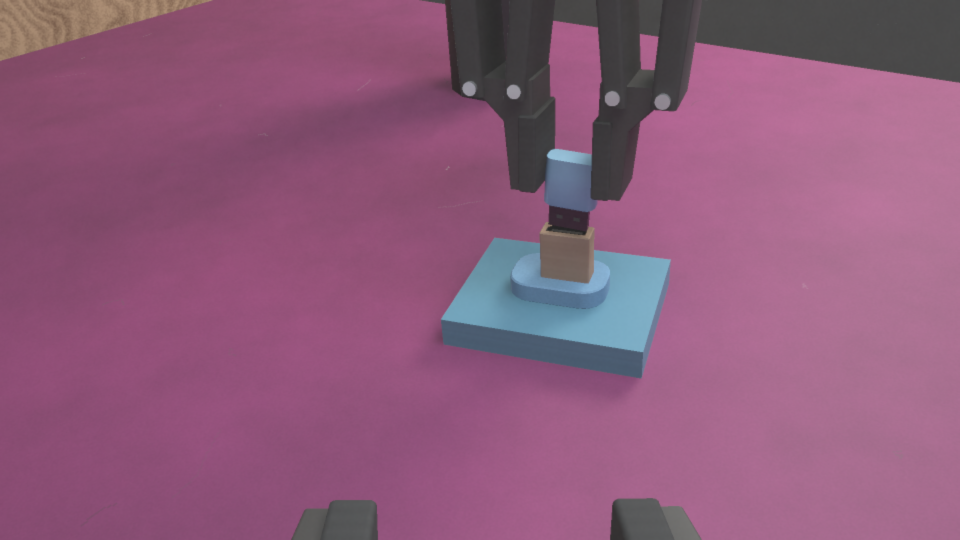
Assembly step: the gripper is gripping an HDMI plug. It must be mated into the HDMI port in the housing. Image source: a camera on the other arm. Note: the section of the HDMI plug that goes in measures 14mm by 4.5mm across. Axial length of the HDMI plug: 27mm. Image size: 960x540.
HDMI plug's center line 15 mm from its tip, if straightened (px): (568, 187)
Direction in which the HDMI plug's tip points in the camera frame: [0.00, 0.82, 0.57]
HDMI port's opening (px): (566, 229)
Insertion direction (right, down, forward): [0.06, 0.84, 0.53]
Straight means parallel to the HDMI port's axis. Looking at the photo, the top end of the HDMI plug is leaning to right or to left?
right
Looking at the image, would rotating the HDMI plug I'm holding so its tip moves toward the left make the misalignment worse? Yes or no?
Yes
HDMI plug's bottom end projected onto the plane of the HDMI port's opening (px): (568, 230)
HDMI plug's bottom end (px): (568, 225)
